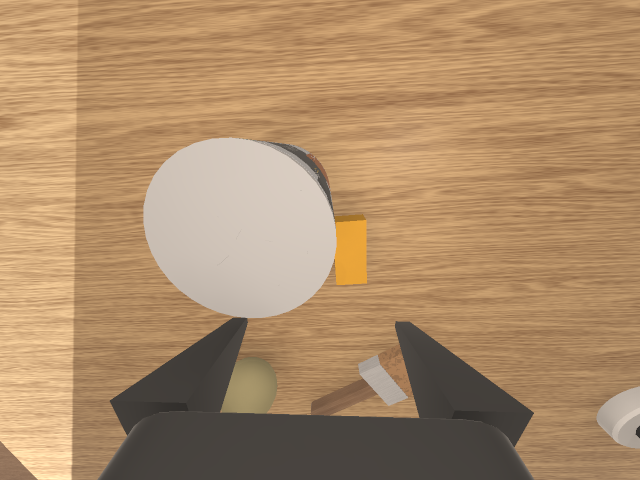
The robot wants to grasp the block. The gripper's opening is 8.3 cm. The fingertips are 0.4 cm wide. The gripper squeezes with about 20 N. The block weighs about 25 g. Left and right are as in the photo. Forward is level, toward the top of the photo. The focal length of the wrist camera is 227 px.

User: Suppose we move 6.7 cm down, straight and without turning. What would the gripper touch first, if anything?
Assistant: The can

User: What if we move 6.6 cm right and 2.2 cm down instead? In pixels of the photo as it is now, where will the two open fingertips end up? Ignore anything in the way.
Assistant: [359, 297] and [488, 300]

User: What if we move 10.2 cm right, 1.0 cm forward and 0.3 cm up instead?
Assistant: [435, 311] and [594, 315]
